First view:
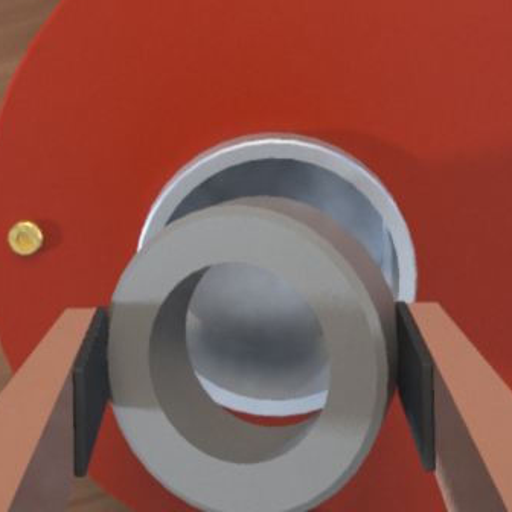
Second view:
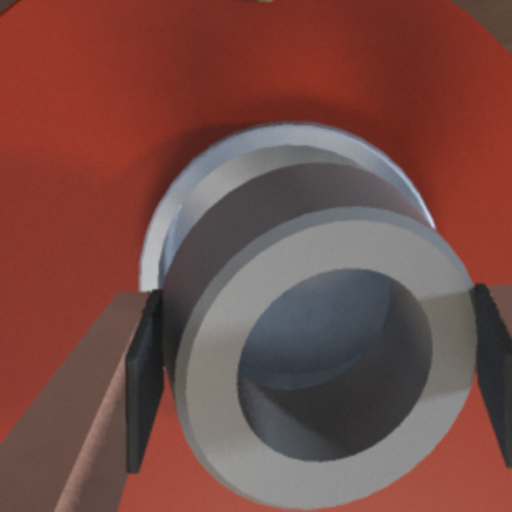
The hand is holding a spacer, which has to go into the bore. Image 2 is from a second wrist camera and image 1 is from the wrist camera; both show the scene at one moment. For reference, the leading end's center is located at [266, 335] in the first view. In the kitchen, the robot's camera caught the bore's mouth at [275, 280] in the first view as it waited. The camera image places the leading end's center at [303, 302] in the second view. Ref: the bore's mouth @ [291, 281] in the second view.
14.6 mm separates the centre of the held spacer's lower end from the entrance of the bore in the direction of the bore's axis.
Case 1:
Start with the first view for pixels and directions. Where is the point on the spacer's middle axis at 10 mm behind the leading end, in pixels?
[245, 352]
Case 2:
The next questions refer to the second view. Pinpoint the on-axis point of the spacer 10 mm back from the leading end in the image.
[326, 346]
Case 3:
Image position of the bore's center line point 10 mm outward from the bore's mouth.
[290, 303]
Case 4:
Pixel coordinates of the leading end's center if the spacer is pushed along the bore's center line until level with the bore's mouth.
[304, 269]
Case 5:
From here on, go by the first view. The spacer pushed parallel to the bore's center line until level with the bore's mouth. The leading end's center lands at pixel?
[263, 290]
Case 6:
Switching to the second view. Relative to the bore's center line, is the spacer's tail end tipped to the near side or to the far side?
Far side
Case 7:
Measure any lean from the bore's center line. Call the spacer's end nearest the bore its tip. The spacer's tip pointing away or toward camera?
toward
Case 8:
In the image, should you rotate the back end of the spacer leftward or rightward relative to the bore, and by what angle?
Leftward, 17°
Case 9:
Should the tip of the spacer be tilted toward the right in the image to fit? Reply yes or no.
yes
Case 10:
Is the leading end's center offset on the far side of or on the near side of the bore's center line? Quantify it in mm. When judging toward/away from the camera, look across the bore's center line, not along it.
Near side, 1.6 mm
